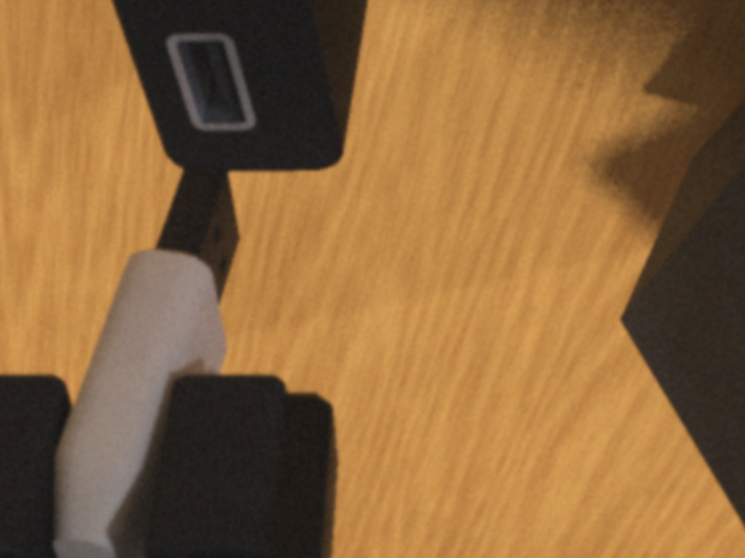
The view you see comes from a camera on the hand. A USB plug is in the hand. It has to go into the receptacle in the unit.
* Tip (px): (213, 200)
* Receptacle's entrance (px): (212, 83)
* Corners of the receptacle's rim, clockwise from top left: (175, 41), (223, 39), (247, 123), (201, 123)
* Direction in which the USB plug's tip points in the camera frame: [0.15, -0.68, 0.72]
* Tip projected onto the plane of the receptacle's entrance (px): (229, 135)

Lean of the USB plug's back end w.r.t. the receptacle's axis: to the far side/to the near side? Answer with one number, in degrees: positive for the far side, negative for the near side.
3

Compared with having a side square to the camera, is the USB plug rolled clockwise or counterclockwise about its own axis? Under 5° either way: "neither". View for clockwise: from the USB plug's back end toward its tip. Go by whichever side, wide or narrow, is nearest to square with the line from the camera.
Counterclockwise

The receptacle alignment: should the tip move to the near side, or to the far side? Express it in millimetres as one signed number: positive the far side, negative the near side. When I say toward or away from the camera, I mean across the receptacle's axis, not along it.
-7.6

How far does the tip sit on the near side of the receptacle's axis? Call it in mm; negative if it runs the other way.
-7.6

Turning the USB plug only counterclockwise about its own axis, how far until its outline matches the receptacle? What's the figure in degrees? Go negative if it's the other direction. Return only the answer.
6

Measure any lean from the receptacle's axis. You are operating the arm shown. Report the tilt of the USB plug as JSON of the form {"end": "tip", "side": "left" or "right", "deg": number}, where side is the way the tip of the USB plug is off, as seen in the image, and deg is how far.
{"end": "tip", "side": "right", "deg": 4}

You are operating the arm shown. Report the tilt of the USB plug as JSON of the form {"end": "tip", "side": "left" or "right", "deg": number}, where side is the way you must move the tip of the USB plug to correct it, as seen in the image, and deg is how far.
{"end": "tip", "side": "left", "deg": 4}
